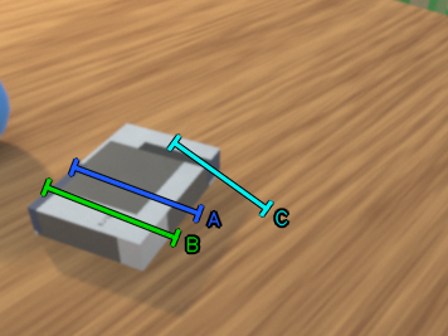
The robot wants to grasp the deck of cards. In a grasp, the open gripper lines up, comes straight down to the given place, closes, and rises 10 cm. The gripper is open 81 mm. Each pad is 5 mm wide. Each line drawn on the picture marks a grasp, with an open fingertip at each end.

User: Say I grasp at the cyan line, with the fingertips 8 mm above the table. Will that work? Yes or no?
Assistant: No
